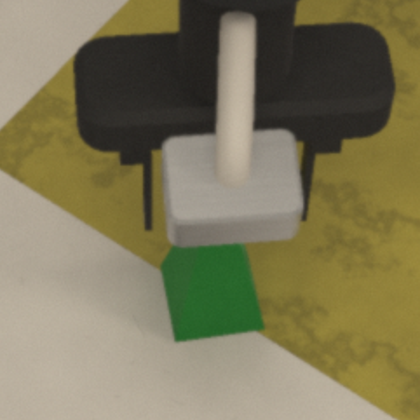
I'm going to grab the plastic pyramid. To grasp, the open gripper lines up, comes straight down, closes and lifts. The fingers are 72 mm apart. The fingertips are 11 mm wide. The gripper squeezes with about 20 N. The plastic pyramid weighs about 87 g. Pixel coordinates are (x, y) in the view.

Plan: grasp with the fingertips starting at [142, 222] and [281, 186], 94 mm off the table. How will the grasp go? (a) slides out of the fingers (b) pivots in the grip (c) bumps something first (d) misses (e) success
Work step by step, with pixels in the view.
Way in: clear.
The fingers overlap it by 16 mm from their tips.
Width at the pads: 10 mm
Once gripped, the pads press on it about 10° from head-on.
Weight: about 87 g
Center of mass: [213, 268], 1 mm horizontally from the middle of where it's gripped
The pads can hold that.
Answer: e
